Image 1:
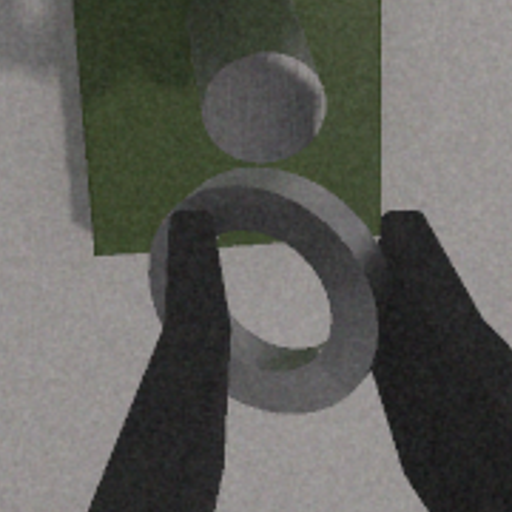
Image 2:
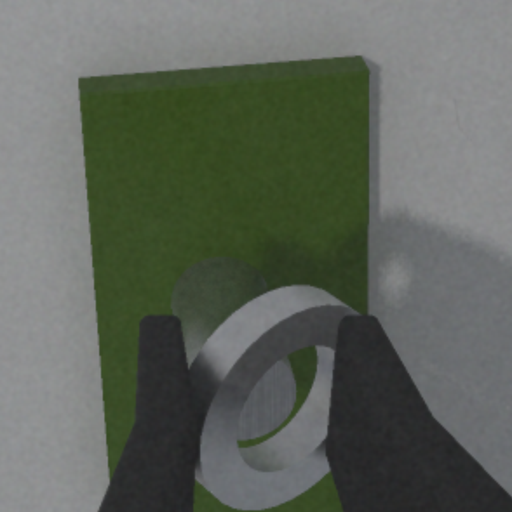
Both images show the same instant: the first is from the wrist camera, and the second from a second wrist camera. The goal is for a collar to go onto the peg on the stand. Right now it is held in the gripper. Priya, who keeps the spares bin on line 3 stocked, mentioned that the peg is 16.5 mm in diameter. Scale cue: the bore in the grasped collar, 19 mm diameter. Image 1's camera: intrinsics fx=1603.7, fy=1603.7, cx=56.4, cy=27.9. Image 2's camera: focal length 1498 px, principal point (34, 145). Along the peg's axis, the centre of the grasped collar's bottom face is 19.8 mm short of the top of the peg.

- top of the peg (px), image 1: (264, 108)
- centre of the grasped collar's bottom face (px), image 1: (279, 280)
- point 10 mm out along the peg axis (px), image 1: (273, 143)
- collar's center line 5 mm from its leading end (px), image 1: (262, 297)
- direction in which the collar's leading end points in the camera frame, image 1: [0.53, -0.31, 0.79]
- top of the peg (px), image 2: (241, 394)
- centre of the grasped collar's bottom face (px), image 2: (263, 386)
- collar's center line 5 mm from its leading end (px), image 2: (288, 405)
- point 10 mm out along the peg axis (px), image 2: (250, 433)
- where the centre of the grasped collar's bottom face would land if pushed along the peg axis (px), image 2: (244, 313)
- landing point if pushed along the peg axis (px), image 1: (261, 201)

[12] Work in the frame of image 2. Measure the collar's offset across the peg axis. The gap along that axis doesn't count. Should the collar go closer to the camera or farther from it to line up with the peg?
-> Farther

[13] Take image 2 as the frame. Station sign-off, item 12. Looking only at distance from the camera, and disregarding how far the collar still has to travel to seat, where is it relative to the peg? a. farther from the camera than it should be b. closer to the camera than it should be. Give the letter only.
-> b

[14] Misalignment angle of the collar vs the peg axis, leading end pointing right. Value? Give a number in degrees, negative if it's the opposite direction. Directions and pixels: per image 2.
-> -30

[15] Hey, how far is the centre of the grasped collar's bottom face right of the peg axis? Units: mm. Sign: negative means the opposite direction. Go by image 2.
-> +3.3

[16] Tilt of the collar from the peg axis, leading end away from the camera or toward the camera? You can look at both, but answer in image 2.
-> toward

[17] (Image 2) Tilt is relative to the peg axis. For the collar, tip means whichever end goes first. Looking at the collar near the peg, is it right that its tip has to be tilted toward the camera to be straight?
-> No

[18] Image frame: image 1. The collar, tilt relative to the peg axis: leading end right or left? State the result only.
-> right

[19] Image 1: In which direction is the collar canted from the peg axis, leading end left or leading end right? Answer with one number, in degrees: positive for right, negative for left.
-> +30

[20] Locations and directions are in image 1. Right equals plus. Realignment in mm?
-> 3.4 mm

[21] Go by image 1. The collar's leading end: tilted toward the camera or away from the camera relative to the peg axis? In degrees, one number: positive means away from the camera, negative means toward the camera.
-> +11

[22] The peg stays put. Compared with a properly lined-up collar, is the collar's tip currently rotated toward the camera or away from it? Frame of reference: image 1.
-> The tip is rotated 11° away from the camera.

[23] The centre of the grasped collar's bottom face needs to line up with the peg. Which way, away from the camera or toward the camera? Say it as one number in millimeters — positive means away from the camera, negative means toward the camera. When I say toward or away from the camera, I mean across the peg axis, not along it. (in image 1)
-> -13.8
